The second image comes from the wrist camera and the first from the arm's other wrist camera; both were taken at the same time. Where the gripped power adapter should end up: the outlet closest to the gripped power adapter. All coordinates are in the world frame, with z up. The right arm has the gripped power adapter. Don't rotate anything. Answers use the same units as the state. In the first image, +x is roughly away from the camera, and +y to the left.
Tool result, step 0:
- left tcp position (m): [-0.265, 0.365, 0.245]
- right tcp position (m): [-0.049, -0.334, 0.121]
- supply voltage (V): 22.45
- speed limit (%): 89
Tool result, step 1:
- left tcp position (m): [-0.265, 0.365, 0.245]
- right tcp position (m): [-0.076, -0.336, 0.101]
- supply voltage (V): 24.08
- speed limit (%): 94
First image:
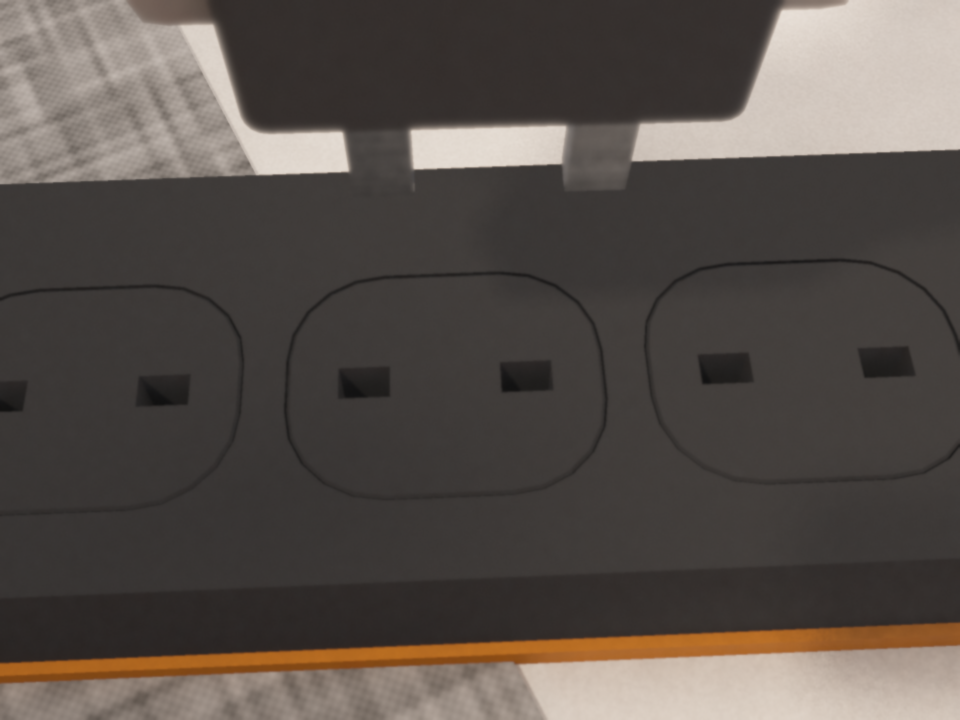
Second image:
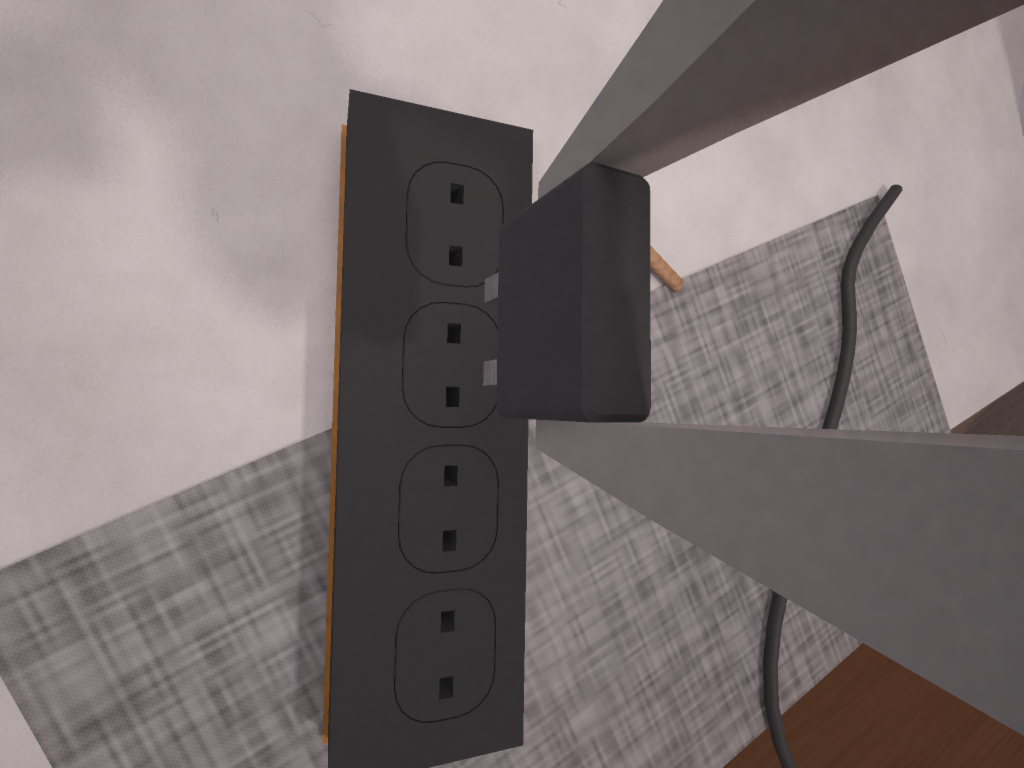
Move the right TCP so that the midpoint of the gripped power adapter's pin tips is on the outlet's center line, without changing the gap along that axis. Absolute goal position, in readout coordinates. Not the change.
[-0.076, -0.330, 0.101]

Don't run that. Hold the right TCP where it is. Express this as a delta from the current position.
[0.000, 0.000, 0.000]
